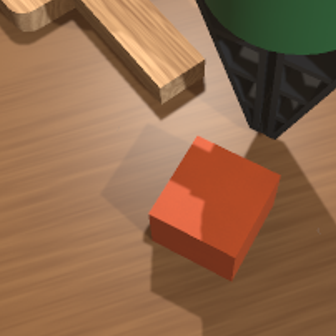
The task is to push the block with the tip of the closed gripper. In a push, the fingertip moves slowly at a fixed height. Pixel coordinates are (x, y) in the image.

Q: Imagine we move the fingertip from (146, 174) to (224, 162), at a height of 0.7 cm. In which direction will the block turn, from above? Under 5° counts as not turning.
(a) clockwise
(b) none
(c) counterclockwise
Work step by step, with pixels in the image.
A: In the image, it goes mostly right.
The center of mass is at (214, 209). Projected to the push's height, it's at (214, 216).
The push's line passes above the center of mass.
Pushing right, above the center of mass, turns it clockwise.
Answer: a
